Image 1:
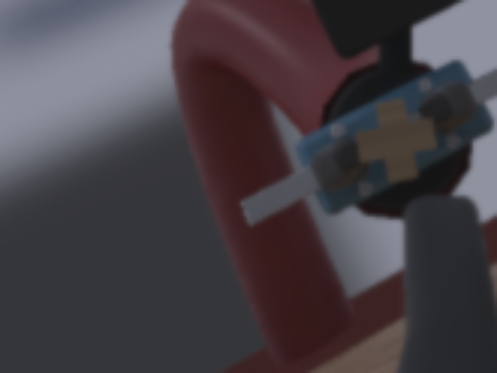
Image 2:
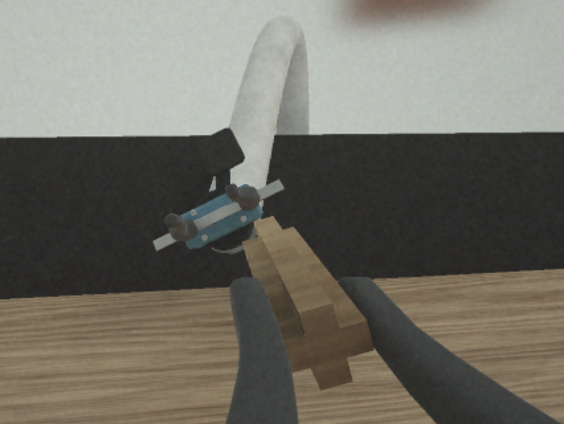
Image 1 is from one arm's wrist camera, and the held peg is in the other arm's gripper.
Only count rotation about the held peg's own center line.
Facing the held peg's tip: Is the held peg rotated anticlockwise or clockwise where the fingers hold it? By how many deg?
Clockwise, 16 deg
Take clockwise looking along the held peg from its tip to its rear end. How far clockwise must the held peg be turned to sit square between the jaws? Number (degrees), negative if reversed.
-16
